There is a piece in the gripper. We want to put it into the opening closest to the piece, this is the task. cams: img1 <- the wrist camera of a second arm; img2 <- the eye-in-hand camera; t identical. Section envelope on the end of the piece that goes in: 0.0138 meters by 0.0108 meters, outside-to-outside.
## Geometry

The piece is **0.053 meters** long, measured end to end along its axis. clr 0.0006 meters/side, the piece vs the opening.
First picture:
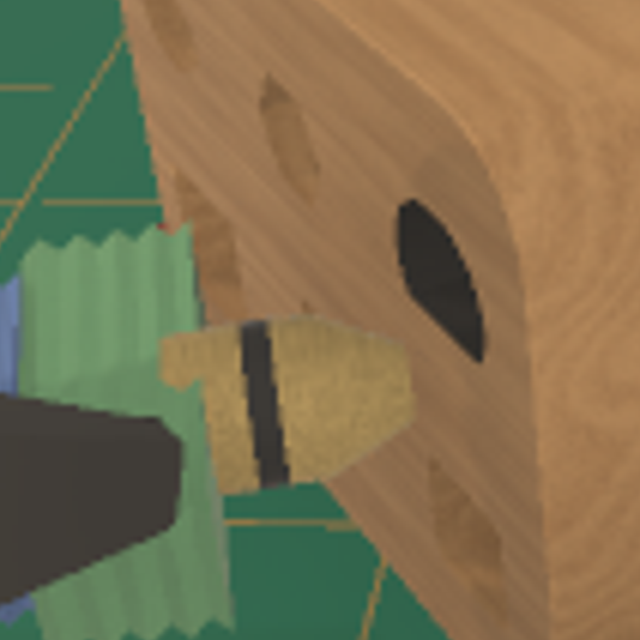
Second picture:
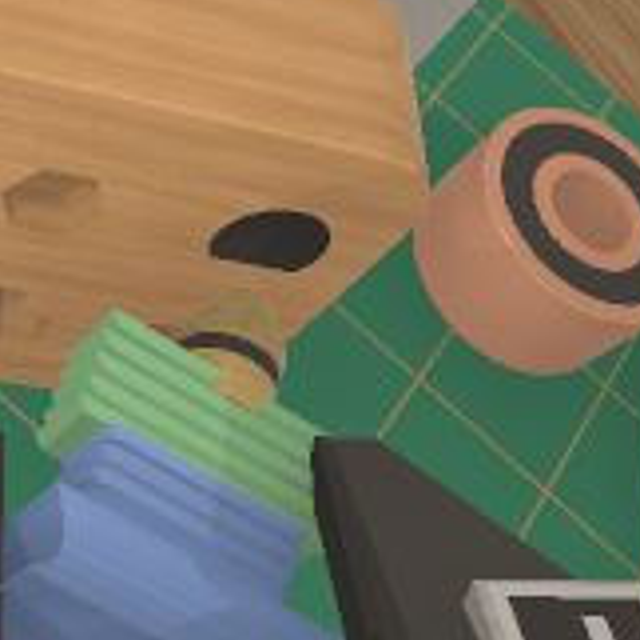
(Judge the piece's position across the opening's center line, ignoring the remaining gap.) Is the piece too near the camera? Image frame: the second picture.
No
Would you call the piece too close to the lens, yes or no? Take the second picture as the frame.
No
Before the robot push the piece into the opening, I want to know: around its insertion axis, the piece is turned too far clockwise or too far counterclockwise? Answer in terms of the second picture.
Too far clockwise
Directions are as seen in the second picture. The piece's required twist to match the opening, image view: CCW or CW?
CCW
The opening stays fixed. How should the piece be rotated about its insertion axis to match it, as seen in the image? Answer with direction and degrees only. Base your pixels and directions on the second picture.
counterclockwise 5 degrees
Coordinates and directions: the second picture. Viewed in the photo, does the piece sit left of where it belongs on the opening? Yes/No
Yes
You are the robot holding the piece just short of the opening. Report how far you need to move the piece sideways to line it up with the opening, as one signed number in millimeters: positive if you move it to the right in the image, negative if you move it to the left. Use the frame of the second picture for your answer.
+3.4 mm
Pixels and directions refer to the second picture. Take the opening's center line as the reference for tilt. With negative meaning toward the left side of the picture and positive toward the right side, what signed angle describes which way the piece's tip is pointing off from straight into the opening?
+17°
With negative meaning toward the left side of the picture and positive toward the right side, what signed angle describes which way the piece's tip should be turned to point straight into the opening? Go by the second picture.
-17°
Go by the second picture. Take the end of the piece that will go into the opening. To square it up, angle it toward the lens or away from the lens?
Toward the lens
